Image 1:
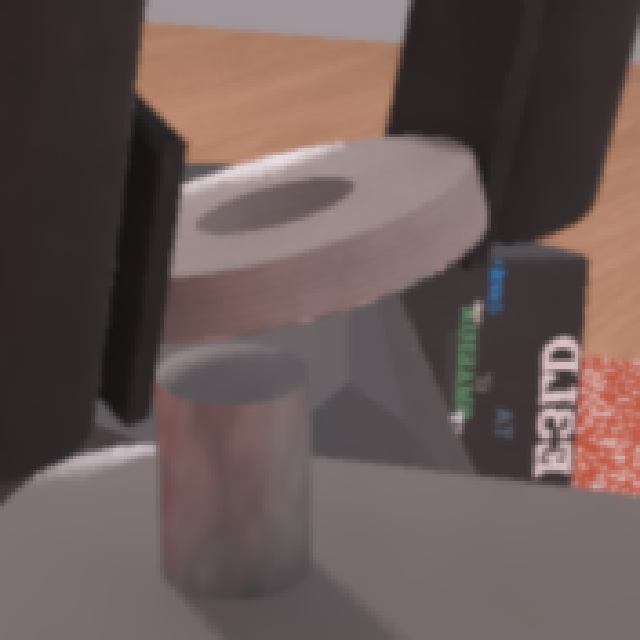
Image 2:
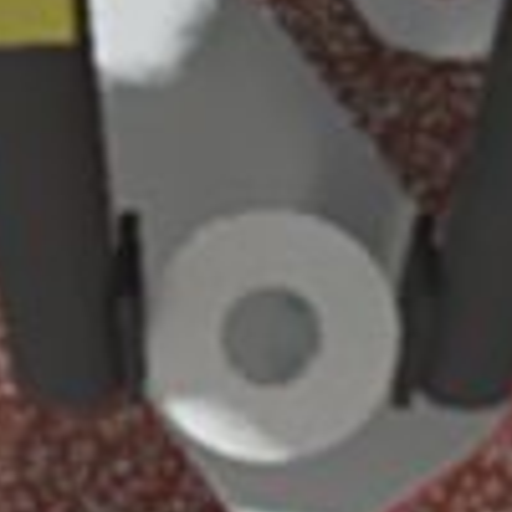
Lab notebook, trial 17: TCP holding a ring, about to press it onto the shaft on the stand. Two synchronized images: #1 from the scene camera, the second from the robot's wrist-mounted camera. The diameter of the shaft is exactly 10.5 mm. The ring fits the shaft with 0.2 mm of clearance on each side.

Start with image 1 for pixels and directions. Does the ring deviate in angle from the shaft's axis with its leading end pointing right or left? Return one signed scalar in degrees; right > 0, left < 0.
14
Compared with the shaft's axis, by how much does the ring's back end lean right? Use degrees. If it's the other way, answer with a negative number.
-14
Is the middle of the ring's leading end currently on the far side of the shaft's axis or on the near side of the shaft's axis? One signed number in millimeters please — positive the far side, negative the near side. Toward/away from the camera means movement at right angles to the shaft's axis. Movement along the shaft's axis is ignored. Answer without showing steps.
1.1
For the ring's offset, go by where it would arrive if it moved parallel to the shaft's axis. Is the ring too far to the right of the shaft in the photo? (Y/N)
Y
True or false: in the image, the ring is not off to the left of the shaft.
True
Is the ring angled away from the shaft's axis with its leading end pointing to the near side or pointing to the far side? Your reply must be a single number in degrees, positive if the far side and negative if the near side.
-7
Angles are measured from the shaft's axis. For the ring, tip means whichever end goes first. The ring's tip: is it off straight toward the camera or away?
Toward, by 7°.
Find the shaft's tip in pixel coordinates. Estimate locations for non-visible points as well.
(232, 373)
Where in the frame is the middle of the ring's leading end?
(292, 270)
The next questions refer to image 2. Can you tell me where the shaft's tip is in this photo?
(310, 351)
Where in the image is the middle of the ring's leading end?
(270, 331)
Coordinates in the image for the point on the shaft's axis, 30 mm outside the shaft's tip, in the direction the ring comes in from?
(291, 322)
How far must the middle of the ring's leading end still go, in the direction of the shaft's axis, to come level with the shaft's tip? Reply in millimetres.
7.1 mm
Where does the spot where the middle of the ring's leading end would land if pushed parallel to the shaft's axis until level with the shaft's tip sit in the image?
(275, 337)
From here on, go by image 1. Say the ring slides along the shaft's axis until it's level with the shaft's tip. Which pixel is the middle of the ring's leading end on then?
(293, 366)
